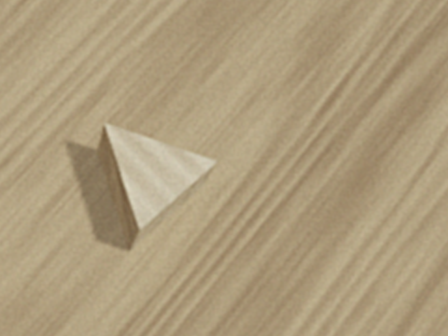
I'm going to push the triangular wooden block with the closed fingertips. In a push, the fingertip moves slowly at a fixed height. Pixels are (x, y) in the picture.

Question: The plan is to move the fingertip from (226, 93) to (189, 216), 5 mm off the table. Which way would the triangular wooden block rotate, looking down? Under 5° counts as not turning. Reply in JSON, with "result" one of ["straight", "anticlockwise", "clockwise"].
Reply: {"result": "clockwise"}
